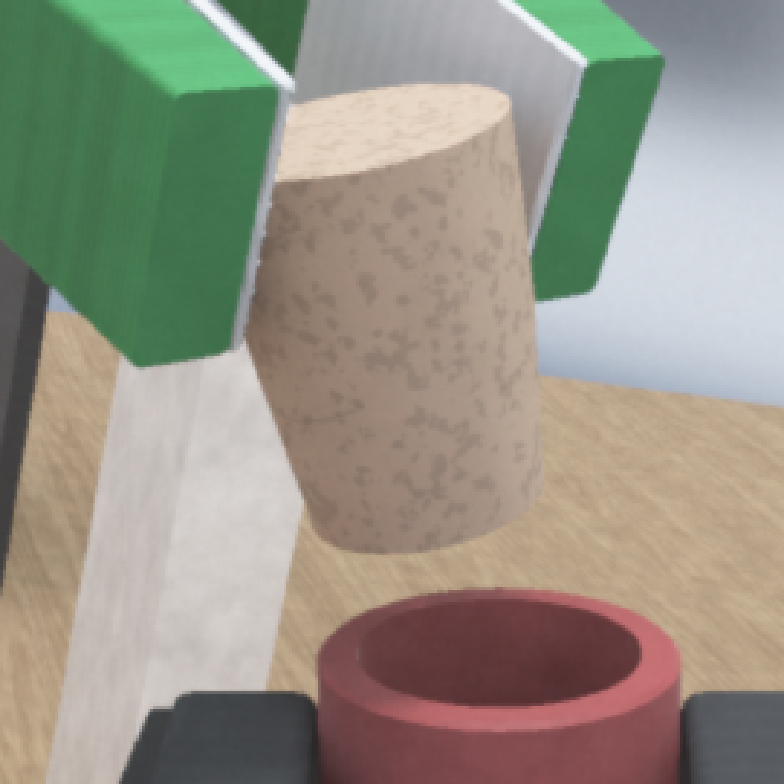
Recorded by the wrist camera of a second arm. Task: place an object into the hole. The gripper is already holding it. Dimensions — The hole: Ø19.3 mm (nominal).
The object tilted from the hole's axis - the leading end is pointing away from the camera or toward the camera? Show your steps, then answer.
If it were straight, the object would be seen about 72° from end-on
It's seen about 65° from end-on
Its tail end leans 72 - 65 = 7° toward the camera, so its leading end points away from the camera
Answer: Away
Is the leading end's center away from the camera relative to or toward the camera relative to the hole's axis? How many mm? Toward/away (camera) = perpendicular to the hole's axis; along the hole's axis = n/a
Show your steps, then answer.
Leading end at (427, 498), hole at (499, 649)
Gap along the axis ≈ 11.0 mm
Pushed straight in, it lands at (429, 654)
Its miss has a component of 4.6 px toward the camera
Scale that way ≈ 5.68 px/mm
Offset = 4.6 / 5.68 = 0.8 mm
Answer: 0.8 mm toward
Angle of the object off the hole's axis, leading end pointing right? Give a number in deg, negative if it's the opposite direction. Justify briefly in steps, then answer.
Leading end at (427, 498)
20 mm back along its center line: (368, 208)
If it were straight, that would be at (424, 194)
The difference has a component of 54.8 px left
At about 16.14 px/mm, that's 54.8 / 16.14 = 3.4 mm
Its tail end leans asin(3.4 / 20) = 10° that way, so its leading end points right
Answer: 10
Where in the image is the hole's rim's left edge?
(356, 650)
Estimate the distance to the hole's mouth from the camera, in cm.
13.5 cm
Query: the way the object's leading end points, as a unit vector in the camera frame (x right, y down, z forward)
[0.17, 0.90, 0.39]
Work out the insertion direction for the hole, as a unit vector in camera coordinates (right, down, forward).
[0.00, 0.96, 0.27]
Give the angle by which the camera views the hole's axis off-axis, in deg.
68
